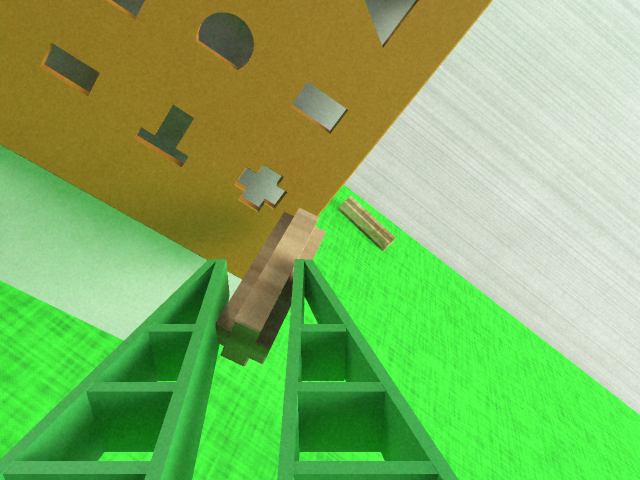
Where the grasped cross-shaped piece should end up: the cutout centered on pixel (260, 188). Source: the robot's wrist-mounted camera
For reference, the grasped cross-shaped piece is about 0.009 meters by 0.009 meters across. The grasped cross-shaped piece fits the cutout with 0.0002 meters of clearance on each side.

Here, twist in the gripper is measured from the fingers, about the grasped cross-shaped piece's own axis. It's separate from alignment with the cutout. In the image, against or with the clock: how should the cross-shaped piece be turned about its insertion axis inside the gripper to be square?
against the clock
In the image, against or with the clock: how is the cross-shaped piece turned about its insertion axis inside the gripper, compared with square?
with the clock
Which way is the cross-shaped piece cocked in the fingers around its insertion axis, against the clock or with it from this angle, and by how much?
With the clock, 20.6°
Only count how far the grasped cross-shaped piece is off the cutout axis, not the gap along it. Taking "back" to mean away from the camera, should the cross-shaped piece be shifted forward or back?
forward
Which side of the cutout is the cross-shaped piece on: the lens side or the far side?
the far side
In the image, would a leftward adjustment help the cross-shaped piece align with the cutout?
Yes
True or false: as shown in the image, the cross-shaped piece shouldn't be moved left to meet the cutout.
False
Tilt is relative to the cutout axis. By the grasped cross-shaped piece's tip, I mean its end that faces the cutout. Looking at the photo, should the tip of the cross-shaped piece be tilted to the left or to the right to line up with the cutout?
To the left.
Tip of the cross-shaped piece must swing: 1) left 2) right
1
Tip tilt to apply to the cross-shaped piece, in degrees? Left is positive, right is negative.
+14.7°
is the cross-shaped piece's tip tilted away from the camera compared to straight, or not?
no
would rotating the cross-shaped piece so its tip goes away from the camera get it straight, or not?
yes
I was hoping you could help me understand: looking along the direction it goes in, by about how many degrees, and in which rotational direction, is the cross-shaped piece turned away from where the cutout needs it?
14.4° counterclockwise
